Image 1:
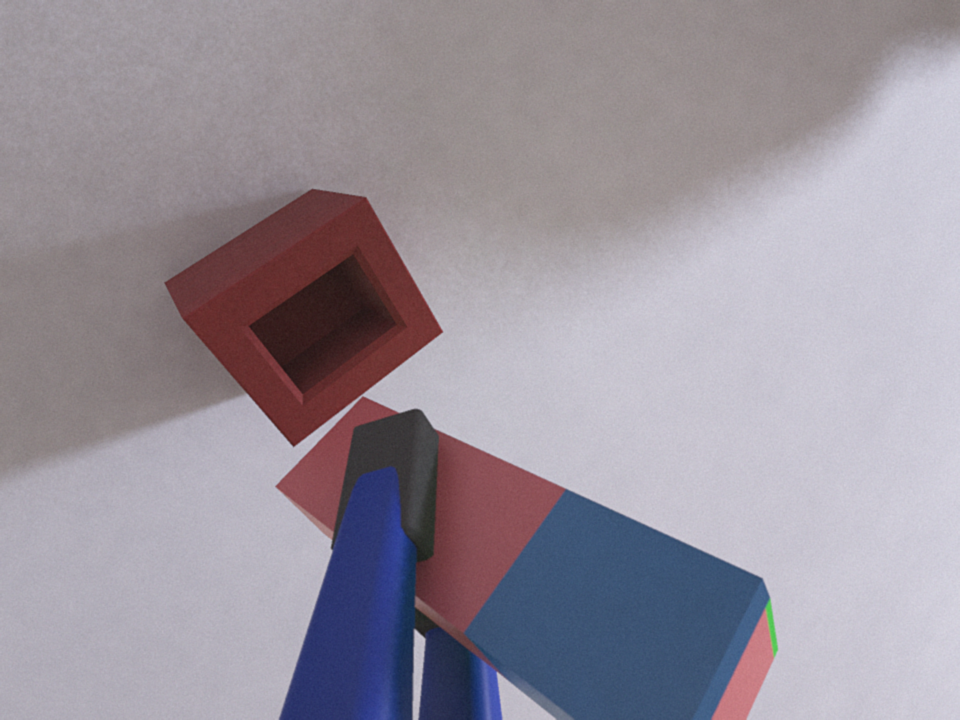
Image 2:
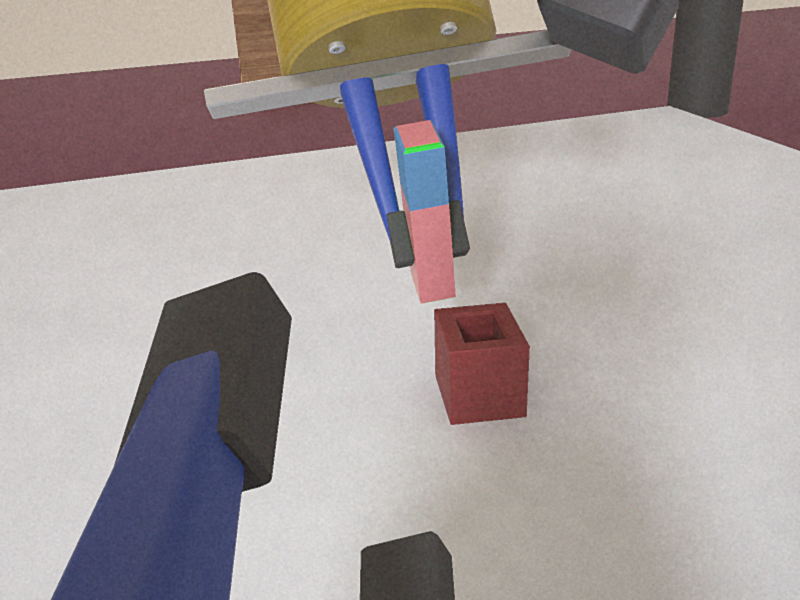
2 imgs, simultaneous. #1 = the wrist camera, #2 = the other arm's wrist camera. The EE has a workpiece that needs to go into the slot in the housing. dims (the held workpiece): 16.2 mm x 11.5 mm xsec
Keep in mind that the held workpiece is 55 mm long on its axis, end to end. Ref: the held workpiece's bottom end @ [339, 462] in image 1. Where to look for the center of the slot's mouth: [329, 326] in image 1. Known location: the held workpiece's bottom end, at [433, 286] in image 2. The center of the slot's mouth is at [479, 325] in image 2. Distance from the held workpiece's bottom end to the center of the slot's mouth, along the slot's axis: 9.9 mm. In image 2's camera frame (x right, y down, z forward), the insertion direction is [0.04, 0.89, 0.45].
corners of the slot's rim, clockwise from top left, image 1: [249, 327], [355, 254], [399, 325], [304, 396]
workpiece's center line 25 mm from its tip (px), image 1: [462, 538]
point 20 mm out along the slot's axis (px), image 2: [480, 269]

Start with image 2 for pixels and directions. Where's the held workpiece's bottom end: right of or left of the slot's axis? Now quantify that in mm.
15 mm left

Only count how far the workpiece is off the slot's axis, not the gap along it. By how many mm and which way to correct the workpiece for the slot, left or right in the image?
15 mm right
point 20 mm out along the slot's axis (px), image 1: [382, 366]

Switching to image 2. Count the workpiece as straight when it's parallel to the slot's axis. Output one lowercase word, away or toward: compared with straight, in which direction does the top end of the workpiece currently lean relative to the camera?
toward

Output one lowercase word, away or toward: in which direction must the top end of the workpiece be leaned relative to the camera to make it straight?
away
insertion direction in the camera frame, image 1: [-0.52, -0.29, 0.81]
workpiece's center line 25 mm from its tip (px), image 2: [426, 223]
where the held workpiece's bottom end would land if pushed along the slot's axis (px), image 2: [433, 313]

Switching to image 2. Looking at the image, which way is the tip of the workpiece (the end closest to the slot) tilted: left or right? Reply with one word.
right

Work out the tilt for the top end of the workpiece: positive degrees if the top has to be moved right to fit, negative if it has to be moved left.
+3°
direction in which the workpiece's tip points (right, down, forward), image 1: [-0.70, -0.22, 0.68]
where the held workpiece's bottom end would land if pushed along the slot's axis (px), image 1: [318, 435]

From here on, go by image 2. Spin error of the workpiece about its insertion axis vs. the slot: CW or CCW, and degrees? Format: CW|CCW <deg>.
CCW 2

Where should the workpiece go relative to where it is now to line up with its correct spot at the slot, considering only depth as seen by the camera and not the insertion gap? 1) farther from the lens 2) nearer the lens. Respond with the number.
2

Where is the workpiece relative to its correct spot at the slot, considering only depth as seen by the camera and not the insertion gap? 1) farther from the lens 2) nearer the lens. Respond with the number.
1

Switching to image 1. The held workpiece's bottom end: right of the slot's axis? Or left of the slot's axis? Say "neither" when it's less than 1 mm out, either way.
left

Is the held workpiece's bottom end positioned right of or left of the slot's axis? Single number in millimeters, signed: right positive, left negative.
-3
